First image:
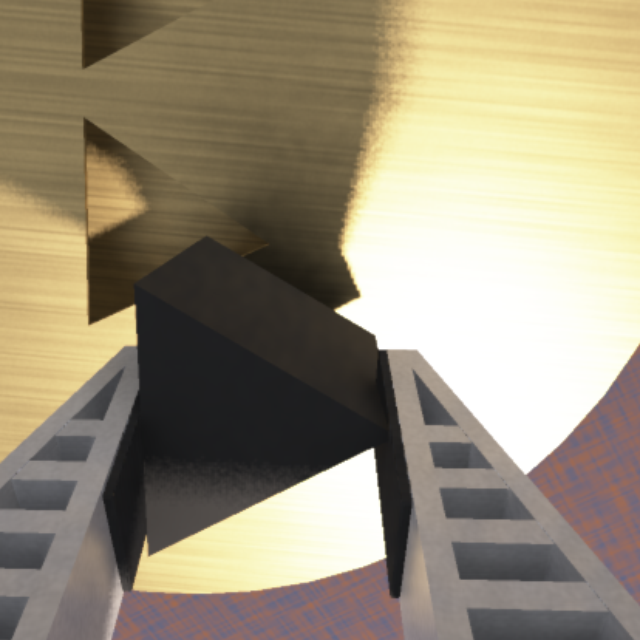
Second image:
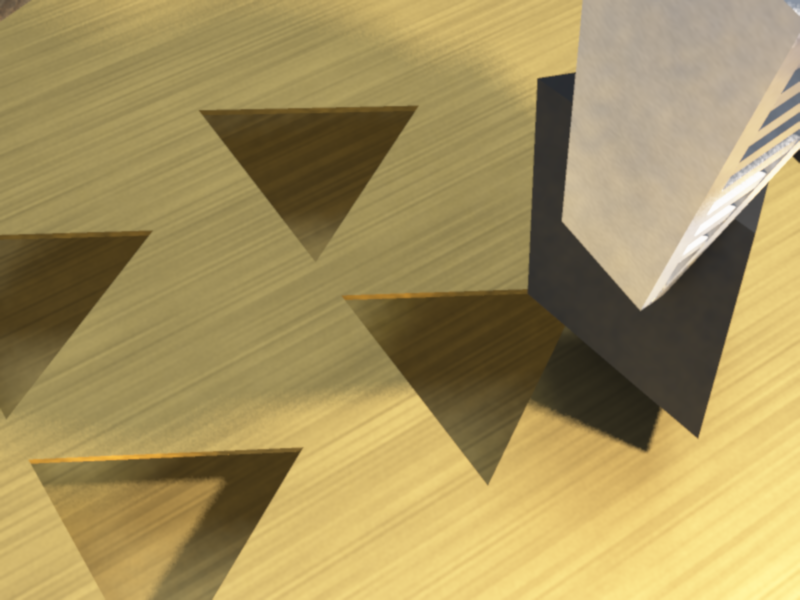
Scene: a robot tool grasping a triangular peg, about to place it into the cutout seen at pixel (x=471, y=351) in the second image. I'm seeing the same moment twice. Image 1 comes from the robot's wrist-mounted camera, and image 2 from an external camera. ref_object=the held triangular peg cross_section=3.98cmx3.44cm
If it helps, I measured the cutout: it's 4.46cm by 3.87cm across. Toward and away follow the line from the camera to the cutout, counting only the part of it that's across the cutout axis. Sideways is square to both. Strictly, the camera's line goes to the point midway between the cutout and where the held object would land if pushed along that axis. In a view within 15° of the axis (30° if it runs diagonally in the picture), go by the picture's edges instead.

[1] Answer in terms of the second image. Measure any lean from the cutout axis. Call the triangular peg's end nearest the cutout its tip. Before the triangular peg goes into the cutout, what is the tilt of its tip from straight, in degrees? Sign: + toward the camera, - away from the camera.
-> +1.8°
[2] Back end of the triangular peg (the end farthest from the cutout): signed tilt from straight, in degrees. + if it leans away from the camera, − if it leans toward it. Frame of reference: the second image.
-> 1.8°
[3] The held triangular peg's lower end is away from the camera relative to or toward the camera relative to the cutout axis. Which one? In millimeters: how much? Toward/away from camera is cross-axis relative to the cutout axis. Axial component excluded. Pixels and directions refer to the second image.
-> away, 10.9 mm
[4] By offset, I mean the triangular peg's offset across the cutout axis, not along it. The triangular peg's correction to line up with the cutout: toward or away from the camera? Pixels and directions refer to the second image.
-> Toward
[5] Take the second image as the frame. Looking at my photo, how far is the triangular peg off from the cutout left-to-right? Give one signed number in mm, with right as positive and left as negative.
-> +29.1 mm
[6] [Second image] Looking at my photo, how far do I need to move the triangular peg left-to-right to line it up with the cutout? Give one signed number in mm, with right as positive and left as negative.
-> -29.1 mm
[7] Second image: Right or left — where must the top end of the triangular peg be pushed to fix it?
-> It must be pushed to the right.
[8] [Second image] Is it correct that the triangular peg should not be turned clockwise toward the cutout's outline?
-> No
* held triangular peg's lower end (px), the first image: (263, 332)
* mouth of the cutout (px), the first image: (147, 233)
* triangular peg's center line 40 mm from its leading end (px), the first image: (235, 403)
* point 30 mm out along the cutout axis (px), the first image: (105, 275)
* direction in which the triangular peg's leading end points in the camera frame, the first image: [0.08, -0.24, 0.97]
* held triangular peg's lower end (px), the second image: (655, 326)
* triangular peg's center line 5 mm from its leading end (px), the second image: (659, 308)
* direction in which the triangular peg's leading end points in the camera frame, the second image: [0.06, 0.61, 0.79]
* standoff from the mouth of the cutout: 8.1 mm
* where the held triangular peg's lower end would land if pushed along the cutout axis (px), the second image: (645, 350)
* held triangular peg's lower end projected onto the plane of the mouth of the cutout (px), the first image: (266, 318)
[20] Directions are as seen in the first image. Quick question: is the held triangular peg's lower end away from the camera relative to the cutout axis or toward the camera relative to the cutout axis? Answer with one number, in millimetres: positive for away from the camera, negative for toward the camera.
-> 5.7
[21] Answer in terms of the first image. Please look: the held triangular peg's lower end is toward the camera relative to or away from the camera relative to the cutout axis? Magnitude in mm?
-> away, 5.7 mm
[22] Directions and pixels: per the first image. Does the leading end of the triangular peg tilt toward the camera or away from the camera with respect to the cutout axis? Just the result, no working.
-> away
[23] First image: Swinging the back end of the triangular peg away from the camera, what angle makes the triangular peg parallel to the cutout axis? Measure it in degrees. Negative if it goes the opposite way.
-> 5.1
